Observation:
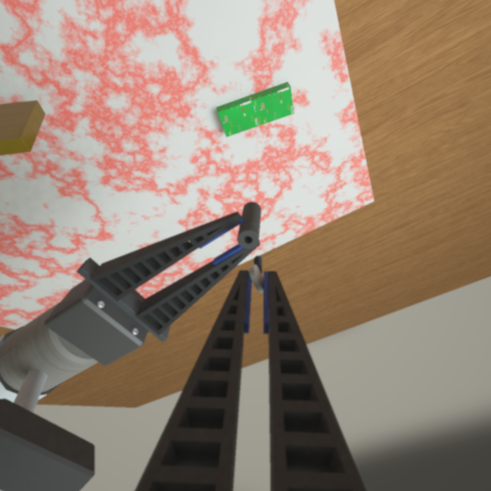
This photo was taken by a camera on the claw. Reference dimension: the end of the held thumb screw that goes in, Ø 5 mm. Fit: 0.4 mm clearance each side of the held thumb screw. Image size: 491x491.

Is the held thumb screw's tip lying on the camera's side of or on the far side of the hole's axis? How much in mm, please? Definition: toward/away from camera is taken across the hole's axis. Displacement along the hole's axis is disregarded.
2 mm to the camera's side
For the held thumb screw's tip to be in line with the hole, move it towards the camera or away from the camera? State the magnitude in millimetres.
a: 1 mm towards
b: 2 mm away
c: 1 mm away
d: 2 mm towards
b
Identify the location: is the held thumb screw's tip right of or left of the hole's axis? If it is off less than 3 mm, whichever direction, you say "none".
right
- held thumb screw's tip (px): (258, 258)
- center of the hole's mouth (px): (247, 240)
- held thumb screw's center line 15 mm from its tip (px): (257, 274)
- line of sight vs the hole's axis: 33°
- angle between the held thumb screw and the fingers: 0°
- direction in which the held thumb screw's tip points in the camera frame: [0.03, -0.53, 0.85]
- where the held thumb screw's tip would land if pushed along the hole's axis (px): (259, 238)
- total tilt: 3°
